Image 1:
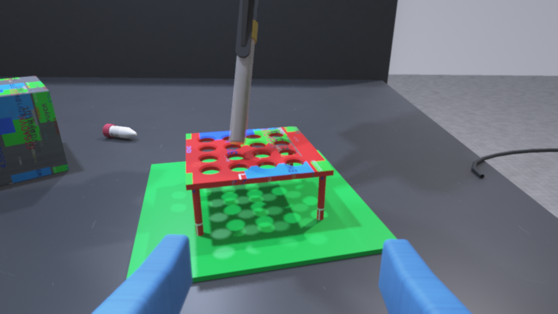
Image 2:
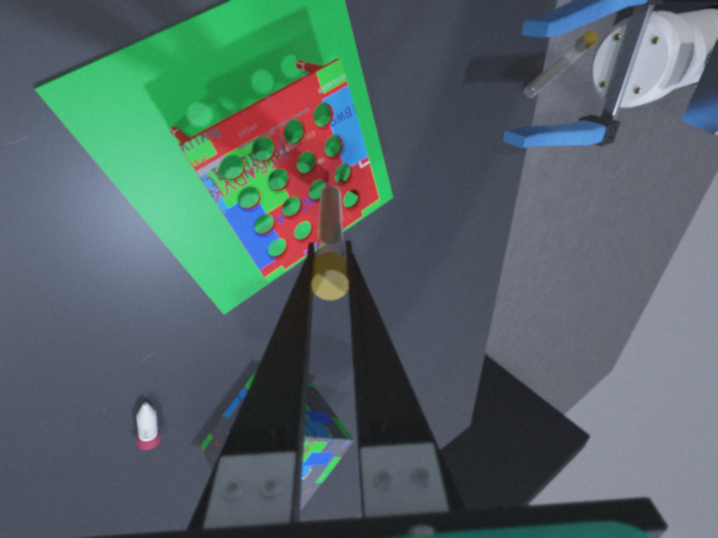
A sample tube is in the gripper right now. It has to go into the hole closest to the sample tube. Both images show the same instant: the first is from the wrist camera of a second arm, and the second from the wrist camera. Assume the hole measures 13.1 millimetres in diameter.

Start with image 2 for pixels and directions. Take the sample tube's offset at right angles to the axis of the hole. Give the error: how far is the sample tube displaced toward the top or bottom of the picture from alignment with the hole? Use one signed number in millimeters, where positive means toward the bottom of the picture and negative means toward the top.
-2.3 mm
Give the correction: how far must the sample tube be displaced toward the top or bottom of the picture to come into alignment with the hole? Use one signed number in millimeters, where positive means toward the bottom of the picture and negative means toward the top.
+2.3 mm
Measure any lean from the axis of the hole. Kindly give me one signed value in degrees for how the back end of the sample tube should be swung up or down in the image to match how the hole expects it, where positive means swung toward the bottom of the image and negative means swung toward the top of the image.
-19°
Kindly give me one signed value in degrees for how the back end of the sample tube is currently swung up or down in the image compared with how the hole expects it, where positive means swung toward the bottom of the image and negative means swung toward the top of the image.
+19°
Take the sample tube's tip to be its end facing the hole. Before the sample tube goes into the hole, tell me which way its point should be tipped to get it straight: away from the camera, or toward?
Toward
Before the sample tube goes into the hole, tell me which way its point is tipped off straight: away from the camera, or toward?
Away
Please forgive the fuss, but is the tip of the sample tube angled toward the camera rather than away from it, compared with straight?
No
